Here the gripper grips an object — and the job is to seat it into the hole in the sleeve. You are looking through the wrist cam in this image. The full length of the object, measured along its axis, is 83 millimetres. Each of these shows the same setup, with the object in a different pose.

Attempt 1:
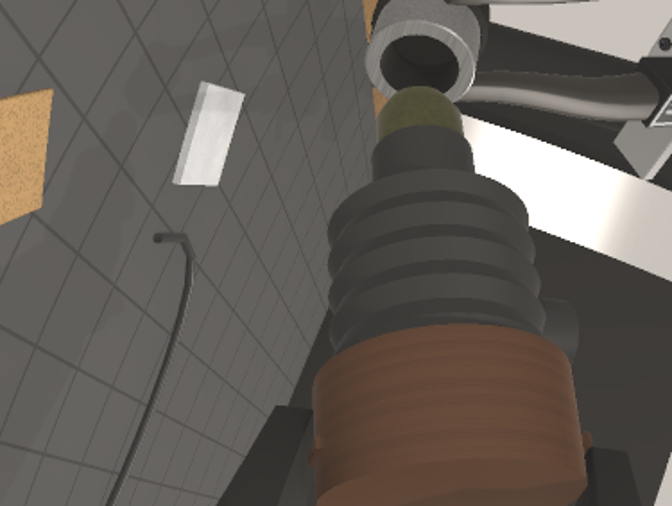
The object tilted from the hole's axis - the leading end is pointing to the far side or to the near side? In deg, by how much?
near side, 6 deg

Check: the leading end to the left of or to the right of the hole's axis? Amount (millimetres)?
right, 1.7 mm

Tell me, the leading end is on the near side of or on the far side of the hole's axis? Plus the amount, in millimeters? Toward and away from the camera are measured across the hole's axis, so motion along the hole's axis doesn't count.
near side, 1.1 mm

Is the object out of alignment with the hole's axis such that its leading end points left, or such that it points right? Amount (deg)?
left, 13 deg

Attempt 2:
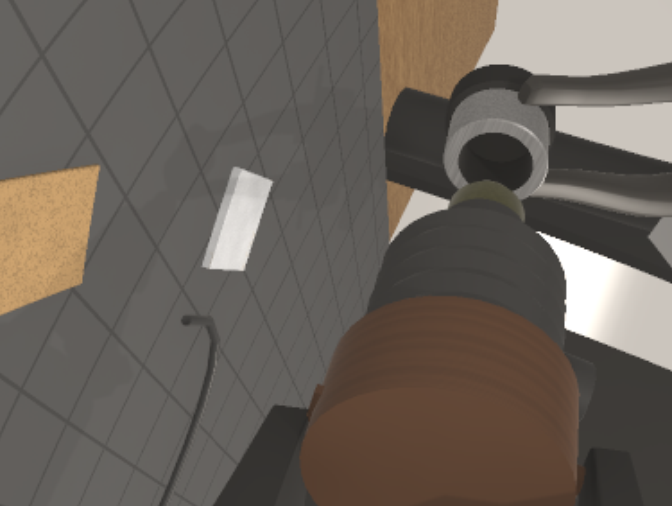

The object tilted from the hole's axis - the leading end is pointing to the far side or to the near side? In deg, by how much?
far side, 6 deg

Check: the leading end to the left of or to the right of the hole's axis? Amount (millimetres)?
left, 0.6 mm

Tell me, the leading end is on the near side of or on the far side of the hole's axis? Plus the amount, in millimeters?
far side, 5.6 mm

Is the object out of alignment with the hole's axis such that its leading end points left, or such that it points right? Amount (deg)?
right, 1 deg

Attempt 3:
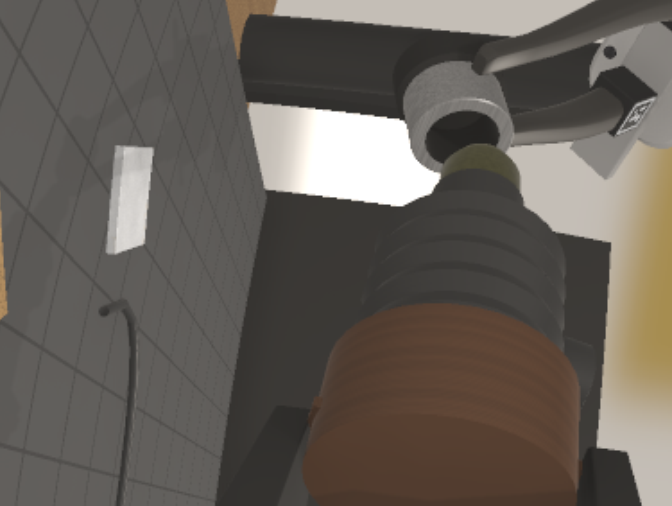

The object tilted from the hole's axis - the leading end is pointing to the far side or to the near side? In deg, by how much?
far side, 10 deg

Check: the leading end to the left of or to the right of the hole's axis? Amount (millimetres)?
right, 2.8 mm

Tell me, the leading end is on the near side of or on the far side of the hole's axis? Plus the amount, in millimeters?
near side, 1.6 mm

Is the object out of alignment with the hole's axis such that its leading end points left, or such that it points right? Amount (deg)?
right, 13 deg

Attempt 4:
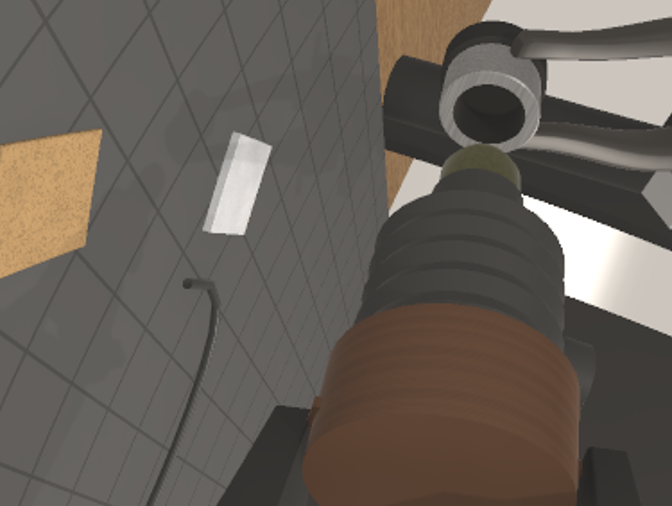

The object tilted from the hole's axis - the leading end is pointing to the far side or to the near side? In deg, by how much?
0 deg

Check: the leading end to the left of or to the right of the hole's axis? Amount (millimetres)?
0.0 mm

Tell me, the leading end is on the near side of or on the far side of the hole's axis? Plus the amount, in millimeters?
0.0 mm

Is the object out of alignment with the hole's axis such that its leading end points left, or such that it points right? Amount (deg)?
0 deg

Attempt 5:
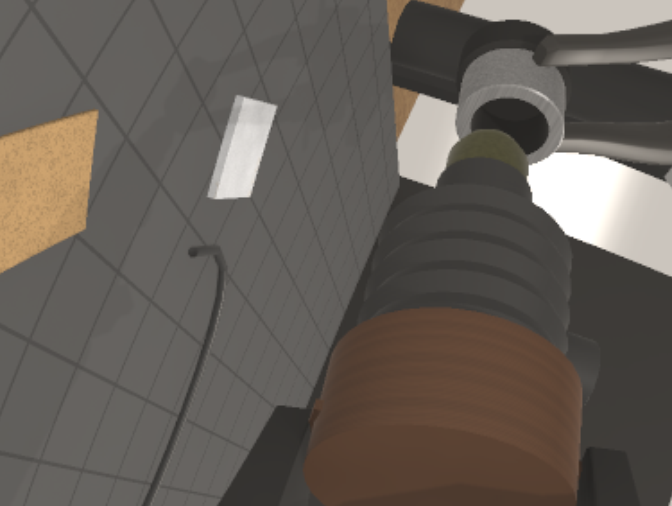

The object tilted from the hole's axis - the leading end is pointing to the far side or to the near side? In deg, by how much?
far side, 2 deg

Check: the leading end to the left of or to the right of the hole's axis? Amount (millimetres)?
left, 3.8 mm

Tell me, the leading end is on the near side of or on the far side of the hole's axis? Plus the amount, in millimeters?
far side, 0.5 mm

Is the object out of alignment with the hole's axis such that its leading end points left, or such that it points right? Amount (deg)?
right, 1 deg

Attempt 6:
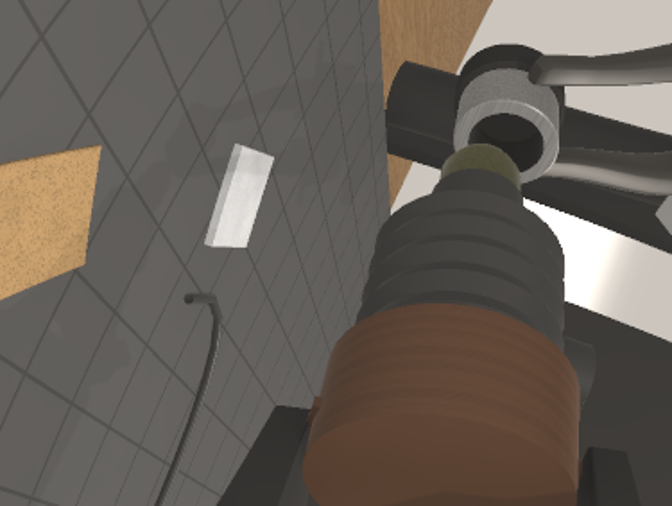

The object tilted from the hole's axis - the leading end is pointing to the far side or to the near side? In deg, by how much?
0 deg

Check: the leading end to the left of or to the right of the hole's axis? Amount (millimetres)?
left, 4.8 mm

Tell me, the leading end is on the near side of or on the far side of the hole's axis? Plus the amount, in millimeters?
near side, 0.4 mm

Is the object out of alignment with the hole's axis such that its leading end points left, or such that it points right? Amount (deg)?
0 deg

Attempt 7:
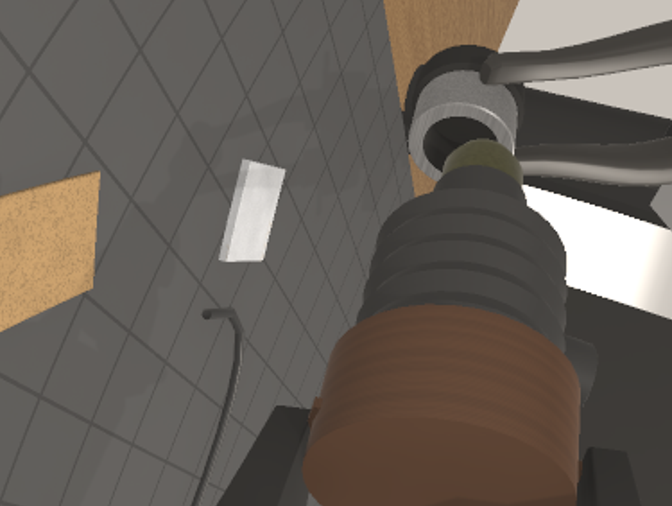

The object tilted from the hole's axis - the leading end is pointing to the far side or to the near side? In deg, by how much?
near side, 1 deg

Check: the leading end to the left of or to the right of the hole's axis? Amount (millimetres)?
right, 5.8 mm

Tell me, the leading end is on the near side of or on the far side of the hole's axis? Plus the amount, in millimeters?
near side, 2.4 mm

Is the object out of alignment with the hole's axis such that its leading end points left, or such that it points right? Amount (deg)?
0 deg

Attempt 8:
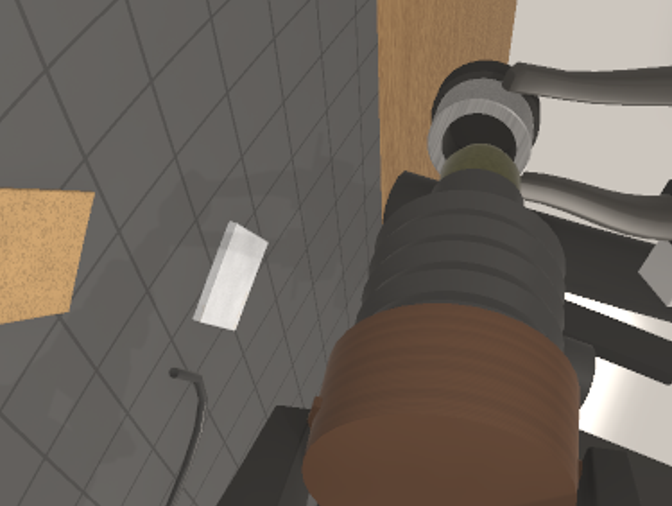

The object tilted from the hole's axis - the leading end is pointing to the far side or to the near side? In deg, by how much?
near side, 10 deg

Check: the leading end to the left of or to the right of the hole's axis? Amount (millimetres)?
right, 1.7 mm

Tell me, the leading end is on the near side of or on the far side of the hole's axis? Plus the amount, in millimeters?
near side, 0.6 mm

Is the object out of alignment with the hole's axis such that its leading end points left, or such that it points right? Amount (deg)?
left, 3 deg
